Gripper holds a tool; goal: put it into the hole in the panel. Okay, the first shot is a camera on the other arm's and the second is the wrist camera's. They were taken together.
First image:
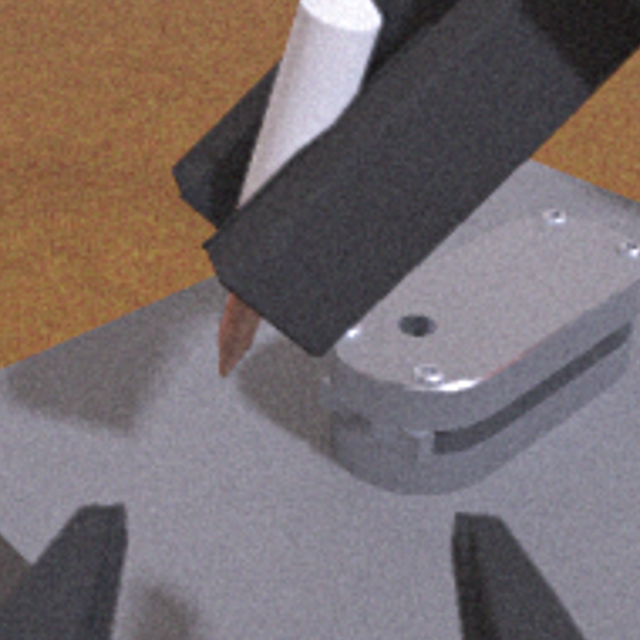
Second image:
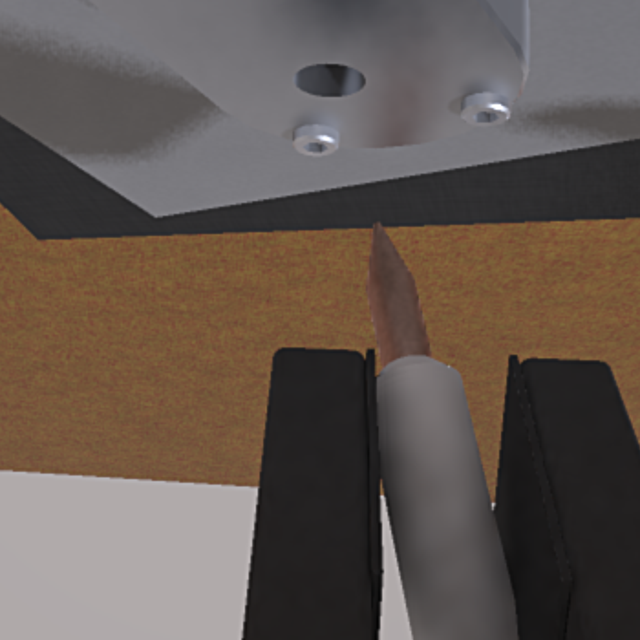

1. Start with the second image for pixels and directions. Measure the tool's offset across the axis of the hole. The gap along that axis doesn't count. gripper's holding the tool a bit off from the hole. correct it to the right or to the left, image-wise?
to the left

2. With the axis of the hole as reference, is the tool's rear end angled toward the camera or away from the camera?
Toward

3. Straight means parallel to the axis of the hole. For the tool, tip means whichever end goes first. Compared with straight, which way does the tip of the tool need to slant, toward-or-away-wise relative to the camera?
Toward the camera

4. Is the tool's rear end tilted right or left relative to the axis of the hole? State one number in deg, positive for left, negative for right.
-11

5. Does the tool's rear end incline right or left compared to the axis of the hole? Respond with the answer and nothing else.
Right

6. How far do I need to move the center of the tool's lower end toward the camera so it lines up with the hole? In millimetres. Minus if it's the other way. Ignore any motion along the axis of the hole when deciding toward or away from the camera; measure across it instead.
30

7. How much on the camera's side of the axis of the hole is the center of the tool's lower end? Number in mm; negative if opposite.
-30

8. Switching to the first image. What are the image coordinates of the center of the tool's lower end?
(222, 377)

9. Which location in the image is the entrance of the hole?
(416, 325)

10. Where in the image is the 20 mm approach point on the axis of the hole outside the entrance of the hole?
(423, 200)

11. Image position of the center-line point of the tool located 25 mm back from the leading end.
(269, 231)

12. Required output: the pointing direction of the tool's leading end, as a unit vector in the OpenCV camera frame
[-0.27, 0.82, 0.51]

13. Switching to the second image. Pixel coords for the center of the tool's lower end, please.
(377, 224)

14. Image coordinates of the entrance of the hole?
(329, 80)

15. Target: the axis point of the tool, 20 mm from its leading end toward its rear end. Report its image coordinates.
(416, 402)

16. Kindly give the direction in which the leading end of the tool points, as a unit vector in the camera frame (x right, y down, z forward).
[-0.13, -0.84, 0.53]

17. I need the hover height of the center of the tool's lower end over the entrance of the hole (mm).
0

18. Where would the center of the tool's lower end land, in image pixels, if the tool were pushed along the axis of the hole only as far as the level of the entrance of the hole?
(377, 222)

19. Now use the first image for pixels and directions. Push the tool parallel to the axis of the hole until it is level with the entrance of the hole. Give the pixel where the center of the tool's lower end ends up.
(222, 378)
